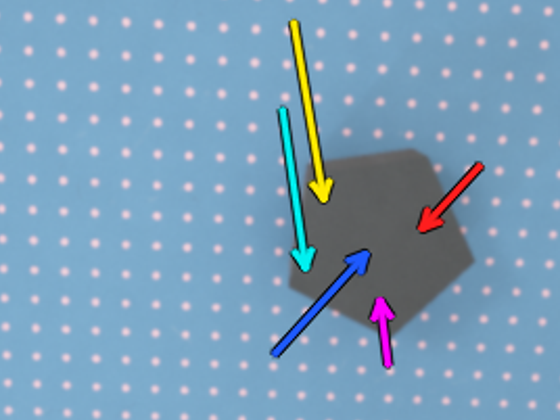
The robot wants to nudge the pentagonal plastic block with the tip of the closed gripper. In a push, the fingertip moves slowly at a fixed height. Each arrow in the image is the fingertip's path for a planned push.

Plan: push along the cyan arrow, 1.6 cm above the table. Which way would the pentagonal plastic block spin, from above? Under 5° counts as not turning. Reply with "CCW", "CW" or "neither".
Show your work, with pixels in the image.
The push goes from [282, 110] to [305, 267].
In the image, it goes mostly down.
The center of mass is at [373, 235].
The push's line passes left of the center of mass.
Pushing down, left of the center of mass, turns it counterclockwise.
Answer: CCW
